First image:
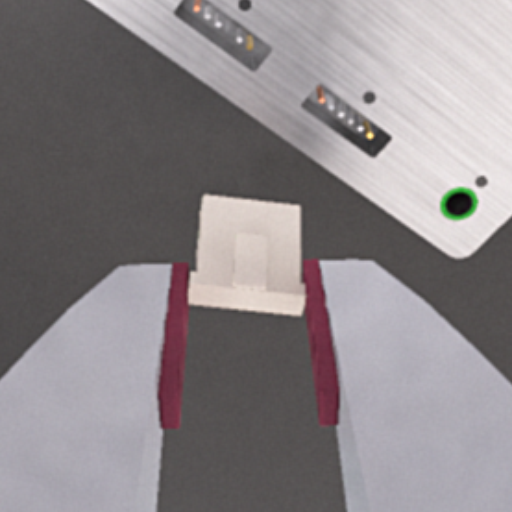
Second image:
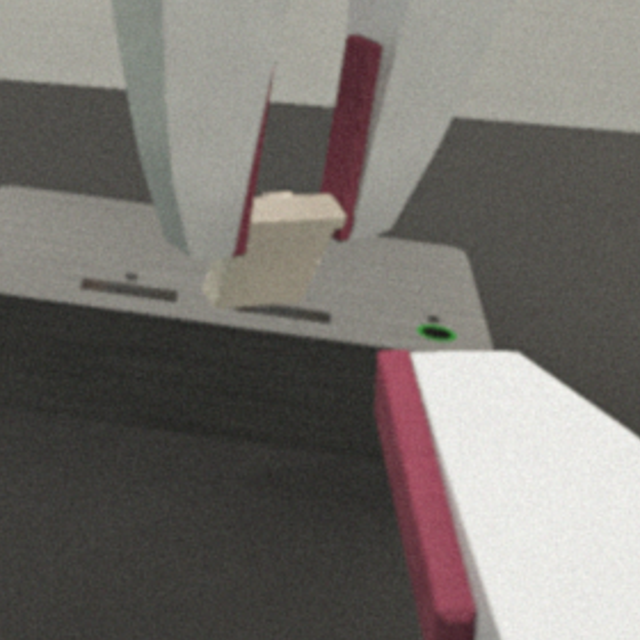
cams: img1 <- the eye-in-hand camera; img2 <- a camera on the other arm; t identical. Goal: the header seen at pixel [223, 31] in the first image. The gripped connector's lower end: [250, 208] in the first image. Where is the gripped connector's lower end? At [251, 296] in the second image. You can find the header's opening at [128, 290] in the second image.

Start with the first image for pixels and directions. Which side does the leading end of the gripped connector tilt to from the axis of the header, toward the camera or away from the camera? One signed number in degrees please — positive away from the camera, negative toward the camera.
-20
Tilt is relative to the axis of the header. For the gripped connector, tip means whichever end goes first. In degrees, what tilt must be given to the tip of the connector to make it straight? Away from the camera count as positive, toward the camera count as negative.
+20°
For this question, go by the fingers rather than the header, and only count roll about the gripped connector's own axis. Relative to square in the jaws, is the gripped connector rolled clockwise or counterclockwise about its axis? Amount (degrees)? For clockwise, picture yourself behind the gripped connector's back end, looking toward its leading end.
Clockwise, 8°
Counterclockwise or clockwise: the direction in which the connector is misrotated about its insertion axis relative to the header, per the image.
counterclockwise
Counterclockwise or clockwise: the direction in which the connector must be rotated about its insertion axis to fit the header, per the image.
clockwise
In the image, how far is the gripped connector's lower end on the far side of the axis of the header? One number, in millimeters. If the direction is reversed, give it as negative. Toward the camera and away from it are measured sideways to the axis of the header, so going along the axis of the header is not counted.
25.3
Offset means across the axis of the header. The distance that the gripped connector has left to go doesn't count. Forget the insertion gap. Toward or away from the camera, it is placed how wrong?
Too far away from the camera
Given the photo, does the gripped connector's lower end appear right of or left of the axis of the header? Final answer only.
Right
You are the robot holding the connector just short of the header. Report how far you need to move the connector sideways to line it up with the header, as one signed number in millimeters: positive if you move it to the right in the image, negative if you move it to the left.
-4.0 mm
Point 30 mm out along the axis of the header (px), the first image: [220, 106]
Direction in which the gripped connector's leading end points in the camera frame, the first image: [0.04, -0.75, 0.66]
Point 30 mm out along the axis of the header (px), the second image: [152, 107]
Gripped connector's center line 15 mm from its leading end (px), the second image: [284, 219]
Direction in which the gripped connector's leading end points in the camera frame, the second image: [-0.27, 0.74, 0.62]
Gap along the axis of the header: 9.1 mm
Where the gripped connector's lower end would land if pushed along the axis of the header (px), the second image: [243, 352]
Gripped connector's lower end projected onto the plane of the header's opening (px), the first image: [249, 182]
